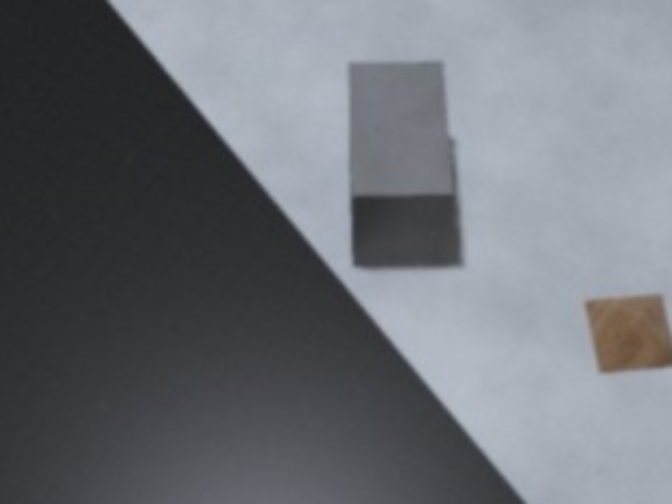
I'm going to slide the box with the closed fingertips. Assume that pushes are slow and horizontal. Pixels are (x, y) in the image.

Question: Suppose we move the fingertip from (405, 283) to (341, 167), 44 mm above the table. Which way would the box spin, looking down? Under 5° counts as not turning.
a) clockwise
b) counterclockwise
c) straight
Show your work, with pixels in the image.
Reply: In the image, it goes mostly up.
The center of mass is at (396, 166). Projected to the push's height, it's at (397, 154).
The push's line passes left of the center of mass.
Pushing up, left of the center of mass, turns it clockwise.
Answer: a
